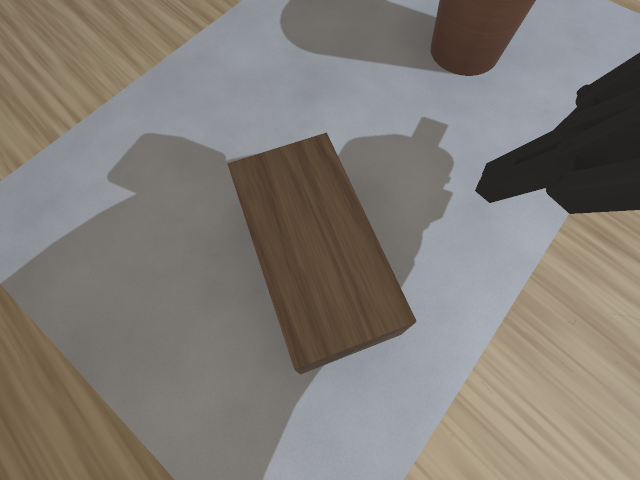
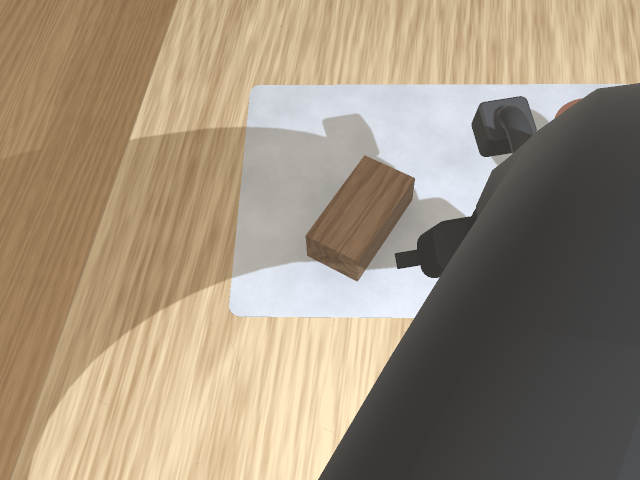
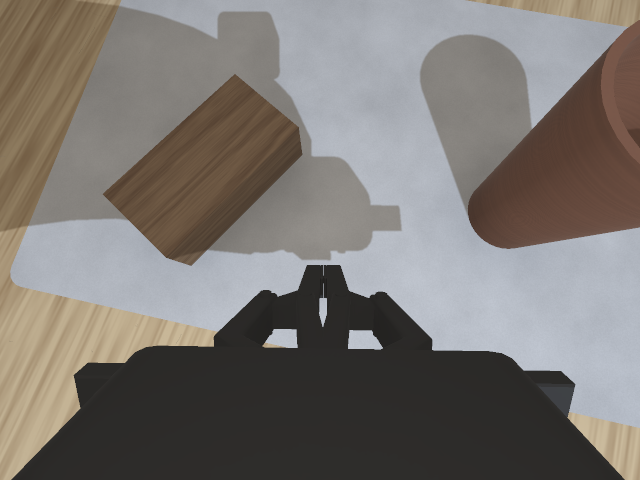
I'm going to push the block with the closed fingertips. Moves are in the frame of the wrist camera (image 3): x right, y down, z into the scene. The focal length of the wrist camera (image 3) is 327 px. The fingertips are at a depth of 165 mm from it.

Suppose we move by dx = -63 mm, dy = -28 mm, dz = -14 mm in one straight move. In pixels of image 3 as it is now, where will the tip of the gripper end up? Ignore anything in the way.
(187, 217)

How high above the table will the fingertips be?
43 mm

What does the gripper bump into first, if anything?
Nothing

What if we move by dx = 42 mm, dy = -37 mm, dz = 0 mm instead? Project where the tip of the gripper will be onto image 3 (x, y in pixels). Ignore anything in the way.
(405, 200)

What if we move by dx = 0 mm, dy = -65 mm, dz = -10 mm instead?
(323, 139)

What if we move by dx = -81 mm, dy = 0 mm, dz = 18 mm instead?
(178, 270)

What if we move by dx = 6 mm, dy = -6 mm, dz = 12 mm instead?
(333, 261)
